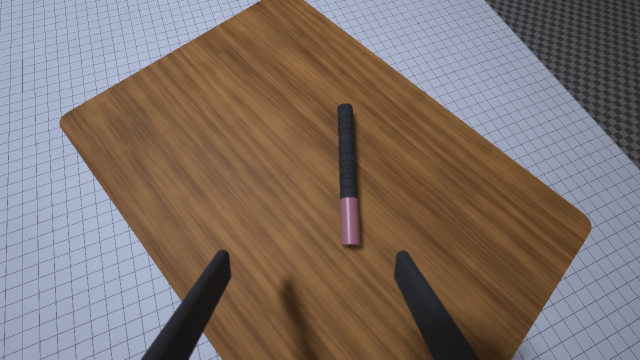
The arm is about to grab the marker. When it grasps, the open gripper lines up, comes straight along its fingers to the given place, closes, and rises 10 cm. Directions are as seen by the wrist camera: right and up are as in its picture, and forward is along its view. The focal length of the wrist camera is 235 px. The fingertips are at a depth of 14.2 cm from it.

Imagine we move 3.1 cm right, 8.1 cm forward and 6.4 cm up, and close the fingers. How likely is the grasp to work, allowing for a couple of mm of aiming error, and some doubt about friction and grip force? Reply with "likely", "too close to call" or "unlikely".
too close to call

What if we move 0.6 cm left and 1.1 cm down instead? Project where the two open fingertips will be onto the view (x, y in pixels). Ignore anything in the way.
(221, 282) and (384, 282)

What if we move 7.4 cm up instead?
(231, 139) and (394, 142)
